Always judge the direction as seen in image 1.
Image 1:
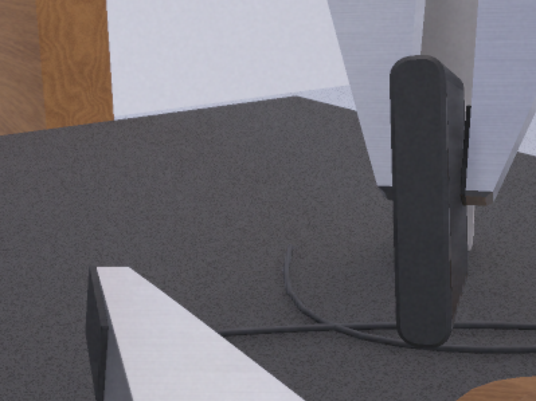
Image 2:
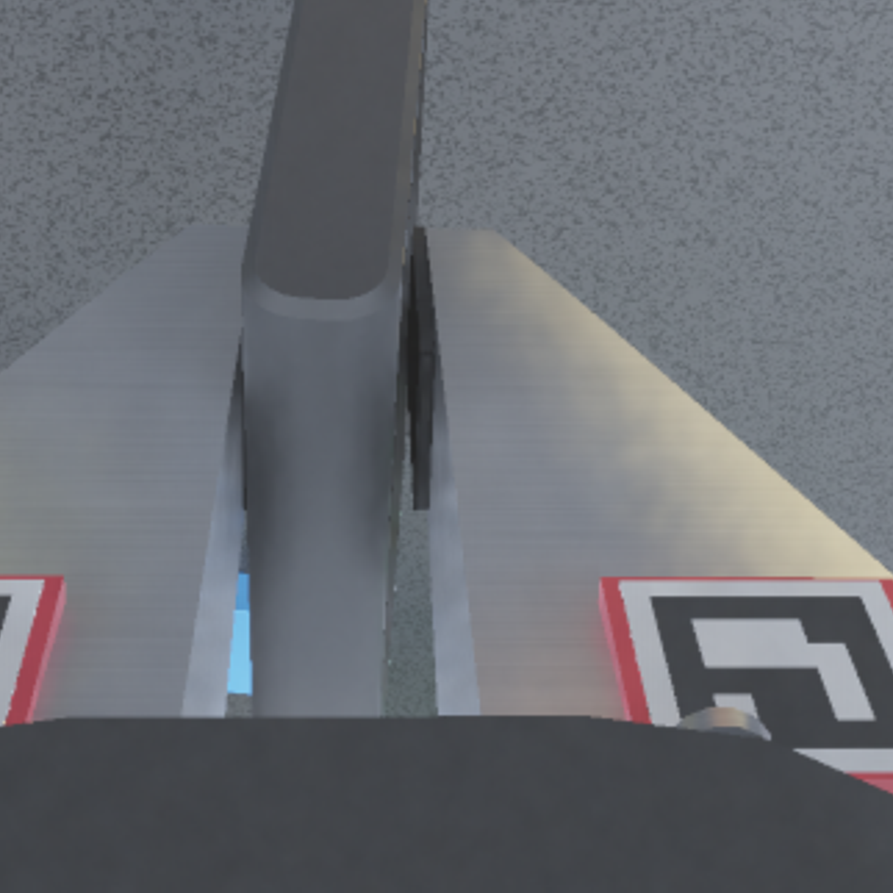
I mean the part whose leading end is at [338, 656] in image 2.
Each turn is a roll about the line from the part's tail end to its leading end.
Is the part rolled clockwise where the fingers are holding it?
No
